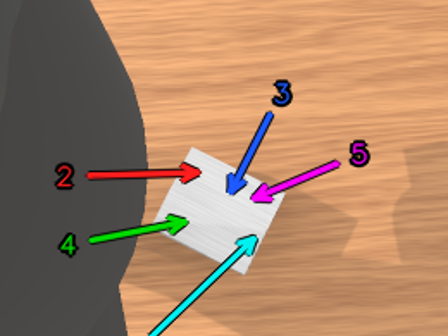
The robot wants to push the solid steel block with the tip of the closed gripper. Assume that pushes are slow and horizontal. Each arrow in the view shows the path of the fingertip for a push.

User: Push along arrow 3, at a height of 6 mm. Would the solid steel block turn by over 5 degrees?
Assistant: No
